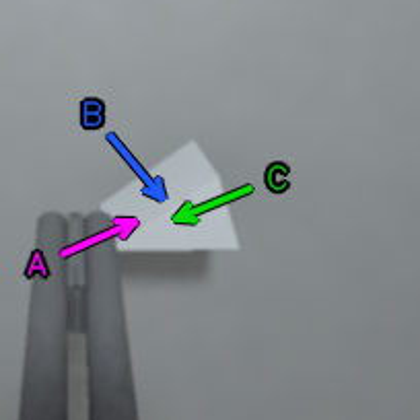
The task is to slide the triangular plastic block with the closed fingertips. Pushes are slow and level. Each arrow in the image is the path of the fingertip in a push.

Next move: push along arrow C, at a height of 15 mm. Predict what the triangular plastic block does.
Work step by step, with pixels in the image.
The push goes from (249, 188) to (176, 218).
In the image, it goes mostly left.
The center of mass is at (176, 202). Projected to the push's height, it's at (174, 197).
The push's line passes below the center of mass.
Pushing left, below the center of mass, turns it clockwise.
Answer: It slides, and turns clockwise by about 45° (seen from above).
